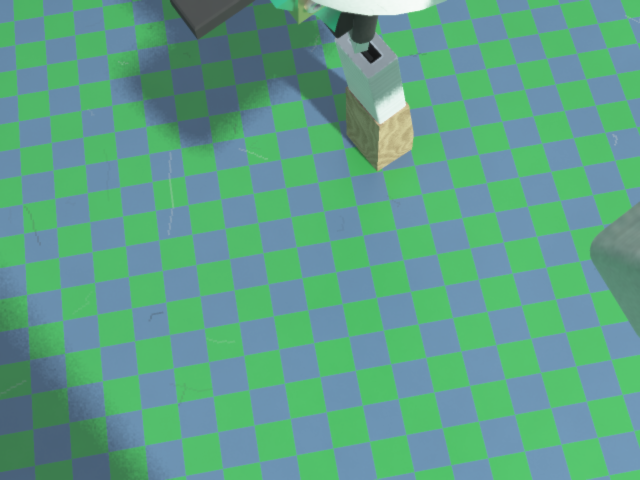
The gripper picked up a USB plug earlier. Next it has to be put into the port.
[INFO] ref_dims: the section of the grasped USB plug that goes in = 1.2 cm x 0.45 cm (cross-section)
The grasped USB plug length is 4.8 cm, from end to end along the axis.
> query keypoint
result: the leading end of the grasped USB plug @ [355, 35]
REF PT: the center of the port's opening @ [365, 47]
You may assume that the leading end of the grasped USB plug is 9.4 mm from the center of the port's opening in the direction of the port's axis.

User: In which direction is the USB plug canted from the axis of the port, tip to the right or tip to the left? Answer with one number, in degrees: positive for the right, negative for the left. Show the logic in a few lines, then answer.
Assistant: Tip at [355, 35]
10 mm back along its center line: [357, 23]
If it were straight, that would be at [351, 18]
The difference has a component of 4.6 px to the right
At about 3.23 px/mm, that's 4.6 / 3.23 = 1.4 mm
Its tail end leans asin(1.4 / 10) = 8° that way, so its tip points to the left
Final answer: -8

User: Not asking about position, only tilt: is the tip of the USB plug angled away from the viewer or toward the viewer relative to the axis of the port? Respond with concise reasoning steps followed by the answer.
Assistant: Tip at [355, 35]
10 mm back along its center line: [357, 23]
If it were straight, that would be at [351, 18]
The difference has a component of 5.5 px toward the viewer
At about 2.77 px/mm, that's 5.5 / 2.77 = 2.0 mm
Its tail end leans asin(2.0 / 10) = 12° that way, so its tip points away from the viewer
Final answer: Away

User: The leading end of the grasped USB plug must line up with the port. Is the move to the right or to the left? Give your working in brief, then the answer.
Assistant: Tip at [355, 35], port at [365, 47]
Gap along the axis ≈ 9.4 mm
Pushed straight in, it lands at [359, 50]
Its miss has a component of 6.5 px to the left
Scale that way ≈ 3.03 px/mm
Offset = 6.5 / 3.03 = 2.1 mm
Final answer: Right

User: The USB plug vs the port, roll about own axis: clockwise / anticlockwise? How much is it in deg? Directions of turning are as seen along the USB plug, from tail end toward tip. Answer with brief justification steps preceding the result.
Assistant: Across its tip, its midline runs from [349, 37] to [362, 33]
Matched to the port, that would run from [350, 39] to [361, 31]
So it's rolled about 19° clockwise
Final answer: 19° clockwise
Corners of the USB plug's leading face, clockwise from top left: [343, 20], [356, 16], [368, 50], [354, 54]
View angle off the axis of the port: 31°
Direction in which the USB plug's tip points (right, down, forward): [-0.01, 0.16, 0.99]
